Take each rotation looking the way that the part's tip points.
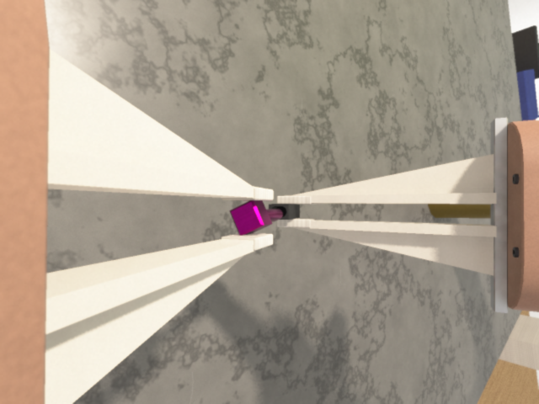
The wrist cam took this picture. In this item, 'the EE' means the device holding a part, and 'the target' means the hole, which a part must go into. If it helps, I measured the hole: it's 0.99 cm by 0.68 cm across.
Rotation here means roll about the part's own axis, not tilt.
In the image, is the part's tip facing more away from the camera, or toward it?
away
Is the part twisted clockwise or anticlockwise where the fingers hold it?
anticlockwise
